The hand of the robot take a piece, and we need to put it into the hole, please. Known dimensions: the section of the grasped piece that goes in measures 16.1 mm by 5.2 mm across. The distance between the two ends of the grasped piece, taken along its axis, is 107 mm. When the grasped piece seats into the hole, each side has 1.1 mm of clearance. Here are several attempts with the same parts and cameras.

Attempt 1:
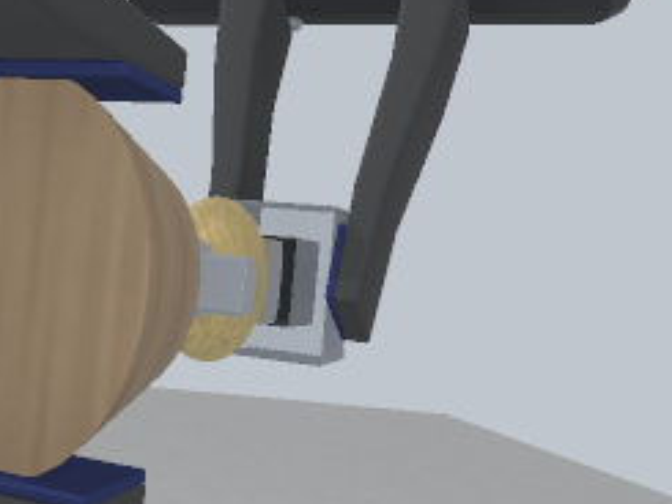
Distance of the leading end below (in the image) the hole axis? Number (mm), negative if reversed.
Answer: 0.0
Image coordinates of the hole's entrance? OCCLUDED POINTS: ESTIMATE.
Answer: (274, 280)
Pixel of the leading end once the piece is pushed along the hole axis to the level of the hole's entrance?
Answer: (274, 280)

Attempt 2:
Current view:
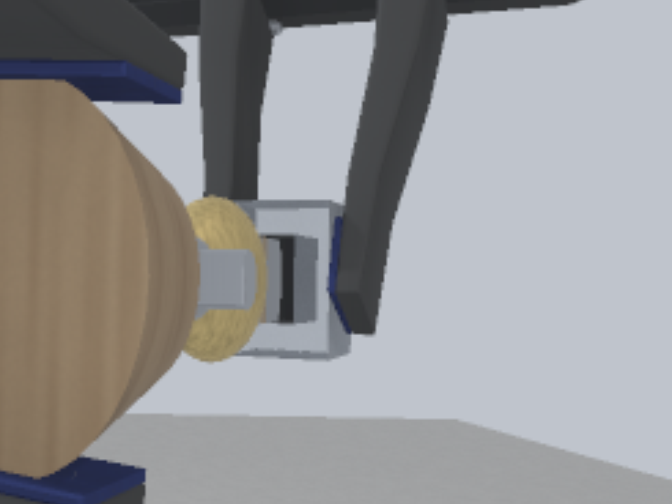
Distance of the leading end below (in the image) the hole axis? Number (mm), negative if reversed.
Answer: 0.4
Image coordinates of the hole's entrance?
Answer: (275, 278)
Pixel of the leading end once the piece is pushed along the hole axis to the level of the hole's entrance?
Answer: (275, 280)

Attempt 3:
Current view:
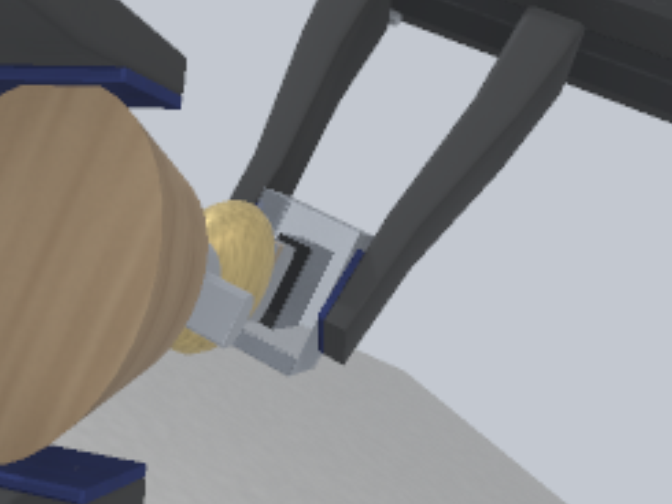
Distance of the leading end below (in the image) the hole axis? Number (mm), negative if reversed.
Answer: -0.5
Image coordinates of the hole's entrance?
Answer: (276, 281)
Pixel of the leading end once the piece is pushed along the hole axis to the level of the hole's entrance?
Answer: (274, 278)

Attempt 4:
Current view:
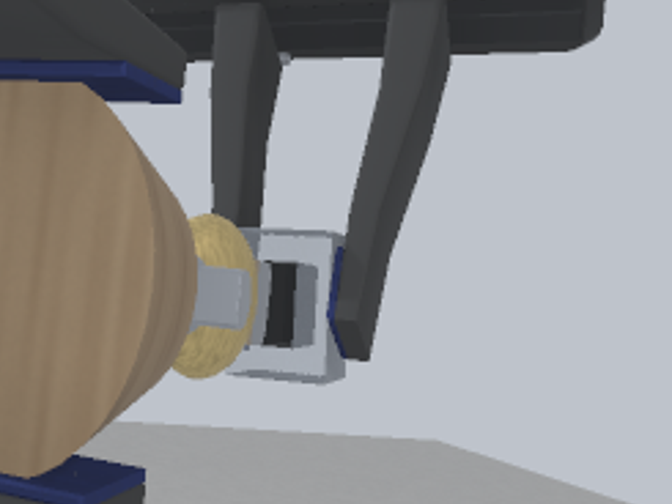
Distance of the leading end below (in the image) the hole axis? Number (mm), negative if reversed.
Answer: 0.0
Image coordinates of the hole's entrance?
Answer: (277, 304)
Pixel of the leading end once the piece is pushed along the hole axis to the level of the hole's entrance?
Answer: (273, 303)

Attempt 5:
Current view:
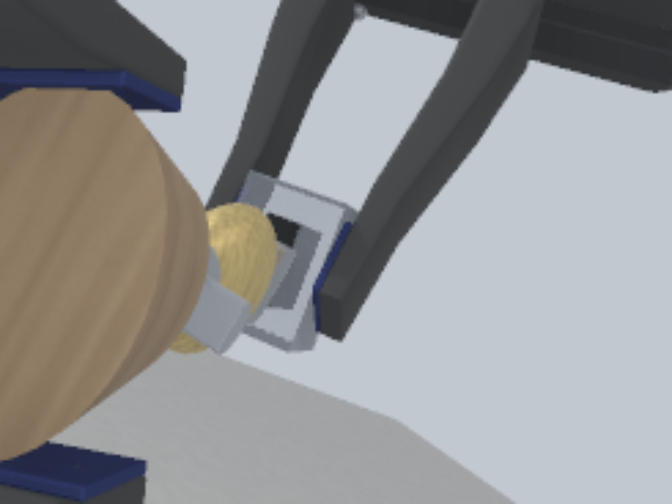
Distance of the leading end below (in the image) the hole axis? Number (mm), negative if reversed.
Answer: 4.5
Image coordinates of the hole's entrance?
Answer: (268, 259)
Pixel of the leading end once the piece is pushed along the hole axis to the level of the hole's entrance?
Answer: (274, 281)

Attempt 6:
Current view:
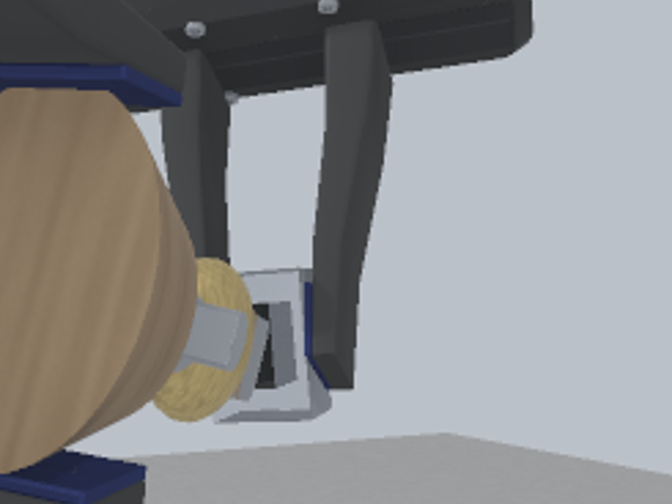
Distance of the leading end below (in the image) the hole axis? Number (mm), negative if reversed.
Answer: 2.3
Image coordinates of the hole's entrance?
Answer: (254, 346)
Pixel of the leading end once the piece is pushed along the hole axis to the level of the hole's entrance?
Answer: (267, 357)

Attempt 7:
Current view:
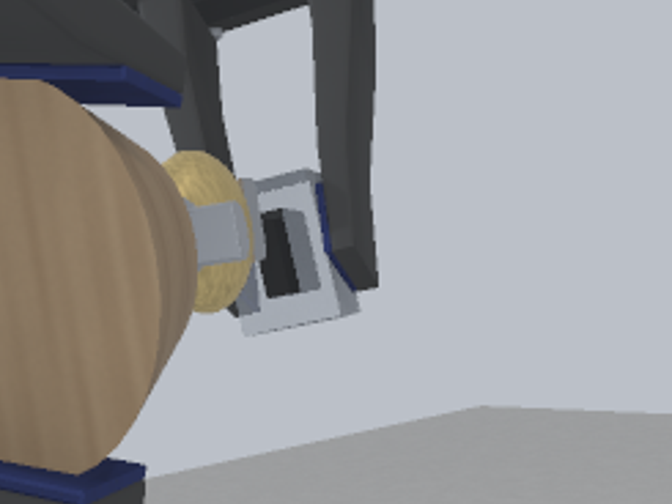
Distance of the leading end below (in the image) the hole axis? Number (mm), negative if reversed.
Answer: -7.3
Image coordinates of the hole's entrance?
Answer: (274, 253)
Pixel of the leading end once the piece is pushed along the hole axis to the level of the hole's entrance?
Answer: (265, 219)

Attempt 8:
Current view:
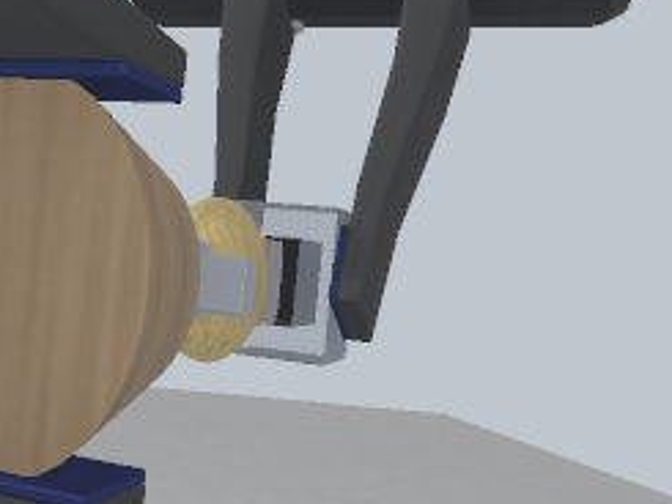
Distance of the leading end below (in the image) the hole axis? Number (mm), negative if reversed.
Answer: 0.1
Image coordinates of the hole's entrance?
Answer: (278, 281)
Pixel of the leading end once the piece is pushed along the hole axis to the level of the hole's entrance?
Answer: (277, 281)
